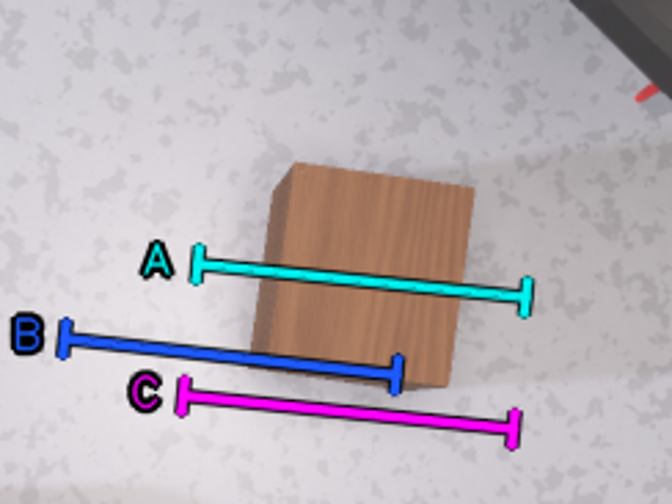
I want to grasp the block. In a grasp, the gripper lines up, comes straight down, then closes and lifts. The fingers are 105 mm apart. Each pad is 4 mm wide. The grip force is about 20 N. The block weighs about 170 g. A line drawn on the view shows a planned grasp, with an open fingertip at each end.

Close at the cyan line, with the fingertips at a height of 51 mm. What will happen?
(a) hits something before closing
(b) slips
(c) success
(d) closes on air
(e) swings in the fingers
c
